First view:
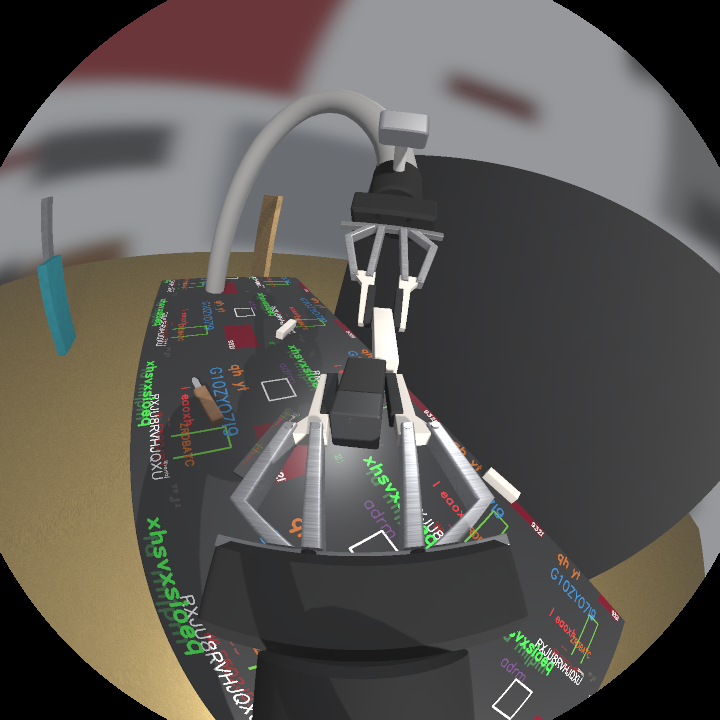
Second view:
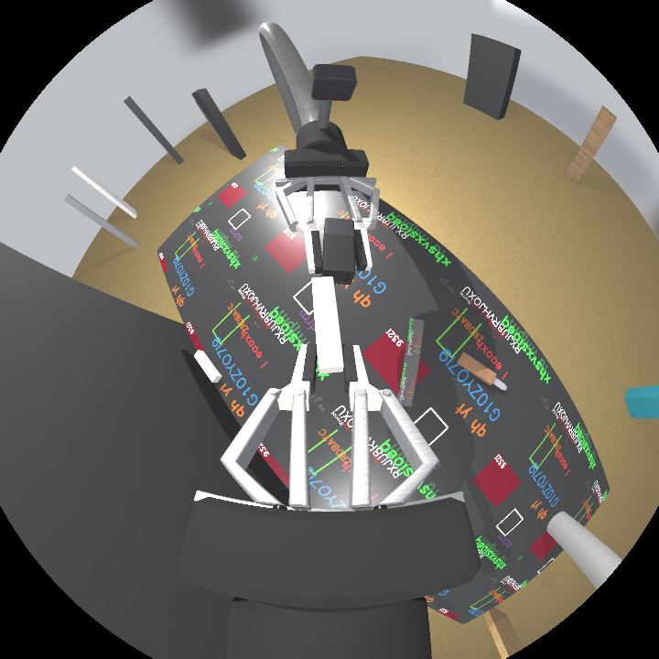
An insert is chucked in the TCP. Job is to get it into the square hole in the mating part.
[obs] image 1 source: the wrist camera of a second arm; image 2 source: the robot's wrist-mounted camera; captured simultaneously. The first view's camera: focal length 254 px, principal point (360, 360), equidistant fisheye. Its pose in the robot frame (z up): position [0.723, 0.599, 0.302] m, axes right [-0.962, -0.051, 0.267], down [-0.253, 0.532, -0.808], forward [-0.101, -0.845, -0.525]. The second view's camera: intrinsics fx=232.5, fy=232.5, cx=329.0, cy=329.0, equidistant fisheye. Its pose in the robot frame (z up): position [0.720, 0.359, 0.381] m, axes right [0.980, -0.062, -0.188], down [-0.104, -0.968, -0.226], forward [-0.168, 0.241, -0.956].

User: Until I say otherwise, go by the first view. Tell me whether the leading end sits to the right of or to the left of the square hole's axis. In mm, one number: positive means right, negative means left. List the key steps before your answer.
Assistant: Leading end at (385, 368), square hole at (366, 374)
Gap along the axis ≈ 6.7 mm
Pushed straight in, it lands at (384, 373)
Its miss has a component of 18.0 px right
Scale that way ≈ 1.4 px/mm
Offset = 18.0 / 1.4 = 12.9 mm
Final answer: +12.9

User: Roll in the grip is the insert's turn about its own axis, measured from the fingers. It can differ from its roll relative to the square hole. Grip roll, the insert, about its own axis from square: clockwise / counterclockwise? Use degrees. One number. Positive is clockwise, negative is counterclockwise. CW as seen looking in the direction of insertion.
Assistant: -1

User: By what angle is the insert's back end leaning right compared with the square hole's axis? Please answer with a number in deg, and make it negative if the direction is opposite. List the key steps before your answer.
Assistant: Leading end at (385, 368)
50 mm back along its center line: (382, 330)
If it were straight, that would be at (387, 339)
The difference has a component of 6.5 px left
At about 1.11 px/mm, that's 6.5 / 1.11 = 5.9 mm
Its back end leans asin(5.9 / 50) = 7° that way, so its leading end points right
Final answer: -7

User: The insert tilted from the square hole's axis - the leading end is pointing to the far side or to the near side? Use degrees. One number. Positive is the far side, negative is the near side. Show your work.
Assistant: Leading end at (385, 368)
50 mm back along its center line: (382, 330)
If it were straight, that would be at (387, 339)
The difference has a component of 8.4 px to the near side
At about 1.01 px/mm, that's 8.4 / 1.01 = 8.3 mm
Its back end leans asin(8.3 / 50) = 10° that way, so its leading end points to the far side
Final answer: +10

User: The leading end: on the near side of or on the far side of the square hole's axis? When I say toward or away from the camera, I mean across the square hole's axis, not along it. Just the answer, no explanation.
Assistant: near side

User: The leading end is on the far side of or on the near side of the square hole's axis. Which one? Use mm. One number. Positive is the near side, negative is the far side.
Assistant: +2.9

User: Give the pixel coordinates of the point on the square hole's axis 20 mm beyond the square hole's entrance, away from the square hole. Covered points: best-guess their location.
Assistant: (369, 360)

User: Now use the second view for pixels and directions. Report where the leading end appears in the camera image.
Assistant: (322, 283)

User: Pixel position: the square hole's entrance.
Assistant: (337, 277)

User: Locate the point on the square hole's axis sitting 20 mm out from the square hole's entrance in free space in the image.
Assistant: (337, 299)

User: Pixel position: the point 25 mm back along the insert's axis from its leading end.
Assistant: (325, 308)

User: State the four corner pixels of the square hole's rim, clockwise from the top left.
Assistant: (328, 272), (349, 273), (346, 282), (326, 281)

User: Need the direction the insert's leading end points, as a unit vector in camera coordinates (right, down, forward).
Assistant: [-0.09, -0.92, 0.38]

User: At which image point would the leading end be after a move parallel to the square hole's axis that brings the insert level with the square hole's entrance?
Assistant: (322, 276)
